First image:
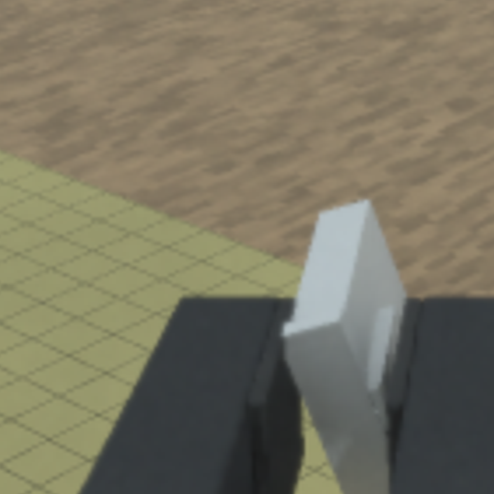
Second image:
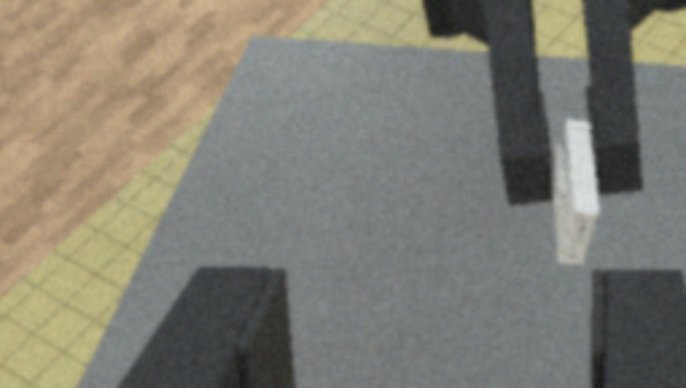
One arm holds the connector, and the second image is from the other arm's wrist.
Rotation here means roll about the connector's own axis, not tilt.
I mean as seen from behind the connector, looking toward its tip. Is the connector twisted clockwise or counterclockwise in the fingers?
Counterclockwise
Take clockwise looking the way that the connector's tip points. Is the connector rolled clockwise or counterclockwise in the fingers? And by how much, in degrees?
Counterclockwise, 17.4°
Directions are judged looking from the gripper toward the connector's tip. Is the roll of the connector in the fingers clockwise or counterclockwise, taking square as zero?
Counterclockwise
